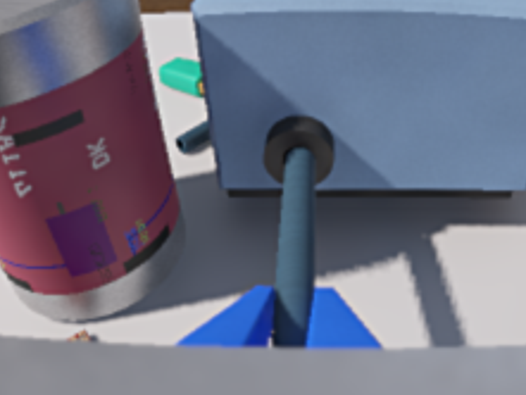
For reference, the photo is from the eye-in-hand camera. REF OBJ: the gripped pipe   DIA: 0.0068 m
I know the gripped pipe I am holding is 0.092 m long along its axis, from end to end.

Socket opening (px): (298, 160)
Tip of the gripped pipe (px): (300, 161)
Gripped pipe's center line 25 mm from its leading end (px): (297, 226)
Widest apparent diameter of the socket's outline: 32 px
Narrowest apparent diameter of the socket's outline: 26 px
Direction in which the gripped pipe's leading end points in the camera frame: [-0.04, -0.62, 0.78]
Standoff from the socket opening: 2 mm
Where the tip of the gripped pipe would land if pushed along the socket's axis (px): (301, 155)
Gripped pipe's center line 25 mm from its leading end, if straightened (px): (293, 234)
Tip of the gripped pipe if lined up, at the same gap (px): (297, 166)
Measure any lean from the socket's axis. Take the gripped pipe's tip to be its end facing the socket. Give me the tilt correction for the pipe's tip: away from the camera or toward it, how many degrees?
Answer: Toward the camera, 5.2°
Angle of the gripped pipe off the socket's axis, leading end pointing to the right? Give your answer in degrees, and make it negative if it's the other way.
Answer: -1.4
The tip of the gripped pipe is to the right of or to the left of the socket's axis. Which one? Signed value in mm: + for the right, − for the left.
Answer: 1
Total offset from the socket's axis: 2 mm
